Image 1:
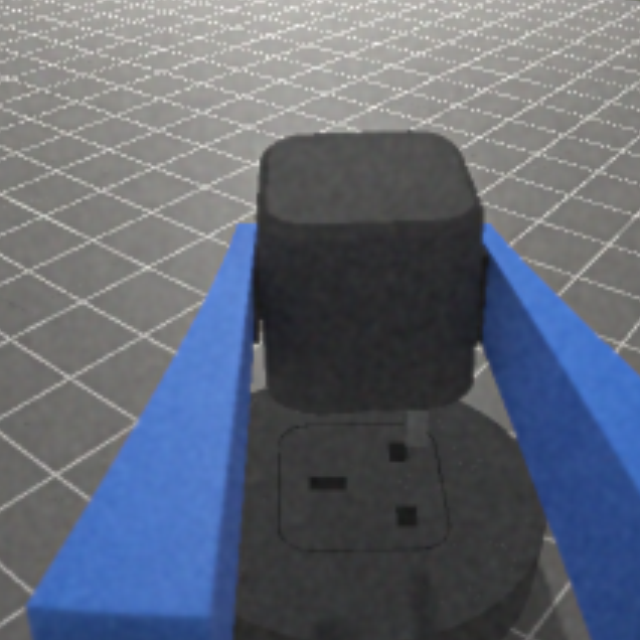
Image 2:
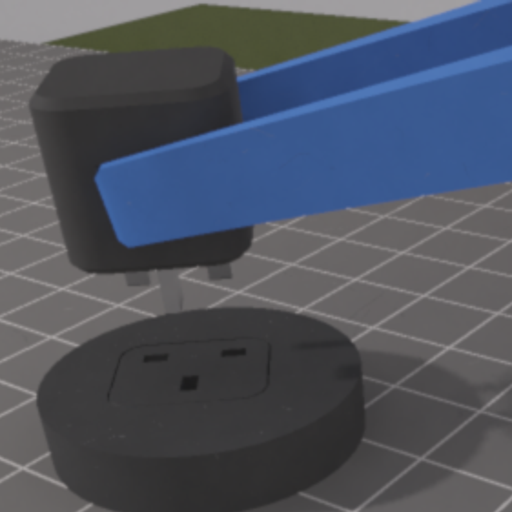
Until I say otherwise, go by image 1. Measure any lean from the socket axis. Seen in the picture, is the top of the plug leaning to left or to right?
left
